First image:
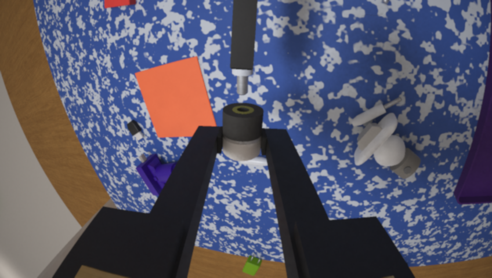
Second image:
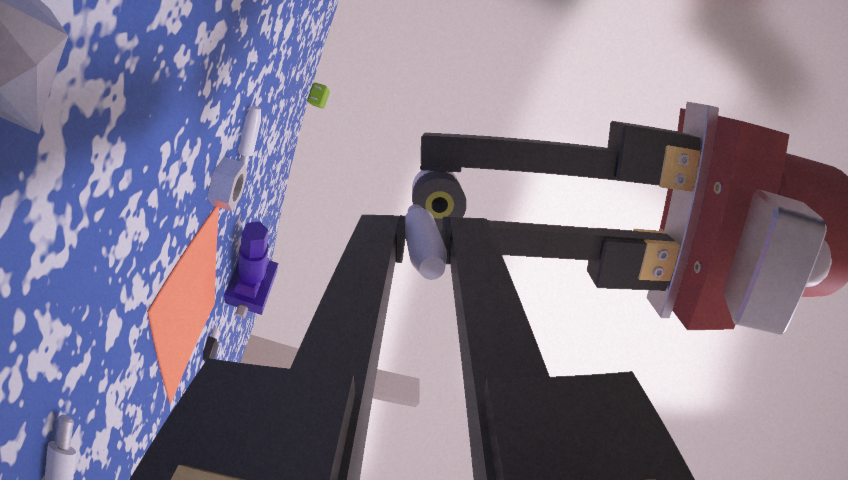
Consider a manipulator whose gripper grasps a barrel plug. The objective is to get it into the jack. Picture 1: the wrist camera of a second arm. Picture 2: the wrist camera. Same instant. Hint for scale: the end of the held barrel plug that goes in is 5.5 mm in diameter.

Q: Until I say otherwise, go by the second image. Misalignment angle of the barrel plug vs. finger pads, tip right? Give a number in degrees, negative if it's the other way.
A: -8

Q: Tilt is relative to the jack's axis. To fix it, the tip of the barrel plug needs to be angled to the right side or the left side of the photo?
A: It needs to be angled to the right side.

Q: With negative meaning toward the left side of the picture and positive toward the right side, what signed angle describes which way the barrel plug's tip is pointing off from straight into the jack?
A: -5°

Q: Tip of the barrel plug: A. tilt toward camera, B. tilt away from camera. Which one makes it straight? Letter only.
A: B

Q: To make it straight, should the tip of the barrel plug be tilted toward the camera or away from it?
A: The tip should be tilted 2° away from the camera.
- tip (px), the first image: (242, 93)
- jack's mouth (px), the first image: (243, 109)
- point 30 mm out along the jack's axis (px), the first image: (245, 46)
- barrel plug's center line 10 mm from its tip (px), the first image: (242, 74)
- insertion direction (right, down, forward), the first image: [-0.04, 0.88, 0.48]
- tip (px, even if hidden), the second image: (415, 211)
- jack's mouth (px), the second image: (439, 205)
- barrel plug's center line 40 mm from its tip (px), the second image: (431, 265)
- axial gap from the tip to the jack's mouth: 5 mm
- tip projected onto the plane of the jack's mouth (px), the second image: (414, 206)
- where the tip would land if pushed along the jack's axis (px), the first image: (242, 103)

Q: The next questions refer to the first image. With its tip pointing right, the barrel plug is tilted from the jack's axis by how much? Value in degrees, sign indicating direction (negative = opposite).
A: 2

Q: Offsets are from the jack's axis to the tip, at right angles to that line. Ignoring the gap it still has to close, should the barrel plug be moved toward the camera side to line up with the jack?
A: Yes

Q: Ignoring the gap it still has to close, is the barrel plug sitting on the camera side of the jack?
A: No
